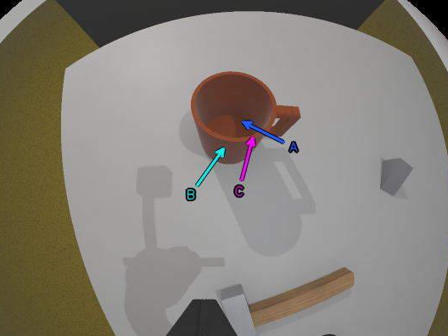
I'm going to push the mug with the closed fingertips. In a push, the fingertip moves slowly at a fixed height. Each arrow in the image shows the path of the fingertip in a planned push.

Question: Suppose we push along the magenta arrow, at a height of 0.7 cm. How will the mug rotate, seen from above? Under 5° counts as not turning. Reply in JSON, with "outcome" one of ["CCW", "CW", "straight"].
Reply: {"outcome": "CCW"}
